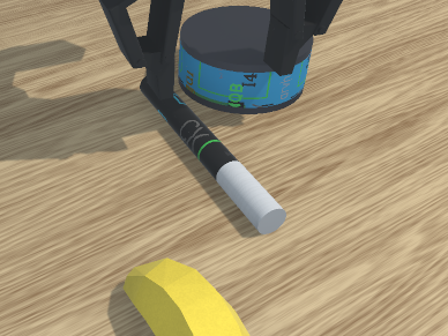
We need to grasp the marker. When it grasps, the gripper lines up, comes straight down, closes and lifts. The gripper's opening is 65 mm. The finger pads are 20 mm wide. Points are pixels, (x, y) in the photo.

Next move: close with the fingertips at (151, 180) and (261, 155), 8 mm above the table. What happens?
It's held firmly, and lifts cleanly.
